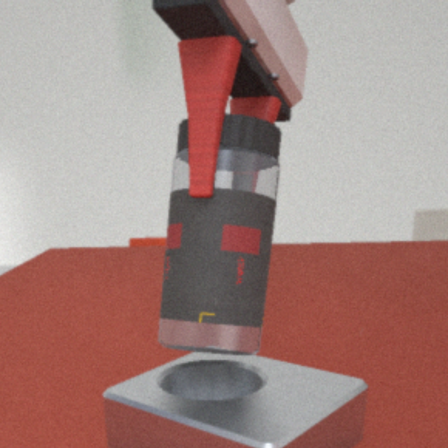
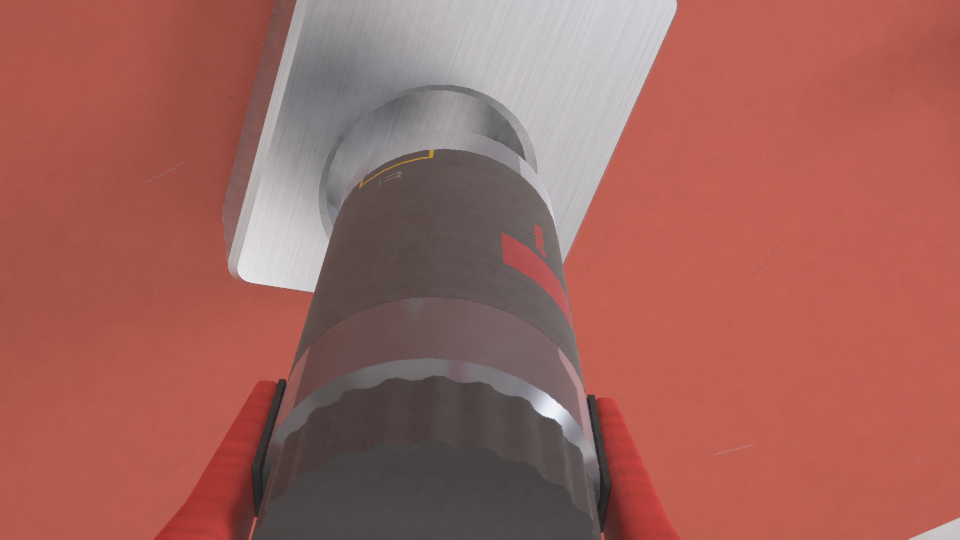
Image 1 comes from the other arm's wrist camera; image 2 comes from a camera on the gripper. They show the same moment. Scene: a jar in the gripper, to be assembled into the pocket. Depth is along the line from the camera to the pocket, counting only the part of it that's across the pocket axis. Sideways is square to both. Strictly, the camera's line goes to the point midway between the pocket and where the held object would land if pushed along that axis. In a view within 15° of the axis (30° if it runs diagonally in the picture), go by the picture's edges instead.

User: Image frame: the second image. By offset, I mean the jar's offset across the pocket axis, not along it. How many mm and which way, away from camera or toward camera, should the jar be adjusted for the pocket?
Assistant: 1 mm toward the camera.

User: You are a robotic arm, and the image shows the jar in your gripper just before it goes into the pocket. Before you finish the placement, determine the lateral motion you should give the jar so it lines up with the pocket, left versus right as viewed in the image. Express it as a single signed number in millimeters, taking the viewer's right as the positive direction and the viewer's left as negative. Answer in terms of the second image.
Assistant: +1 mm

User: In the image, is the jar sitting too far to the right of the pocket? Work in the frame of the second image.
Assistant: No

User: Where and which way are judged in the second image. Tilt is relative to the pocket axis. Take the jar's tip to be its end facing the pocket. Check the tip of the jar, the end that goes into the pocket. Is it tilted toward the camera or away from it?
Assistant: Away from it

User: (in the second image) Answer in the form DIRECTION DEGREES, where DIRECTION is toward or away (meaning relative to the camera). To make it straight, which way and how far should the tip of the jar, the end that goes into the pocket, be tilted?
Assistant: toward 9

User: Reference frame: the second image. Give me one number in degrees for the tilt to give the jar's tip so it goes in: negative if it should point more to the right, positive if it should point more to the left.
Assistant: +14°
